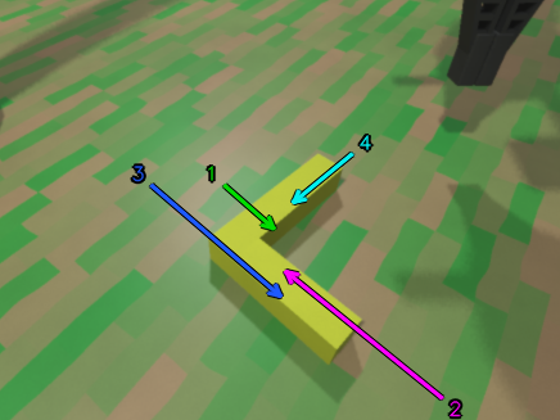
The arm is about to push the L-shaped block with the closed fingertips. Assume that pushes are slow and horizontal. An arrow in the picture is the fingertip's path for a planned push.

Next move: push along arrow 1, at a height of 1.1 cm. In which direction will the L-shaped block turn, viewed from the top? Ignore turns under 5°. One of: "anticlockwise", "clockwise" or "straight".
straight
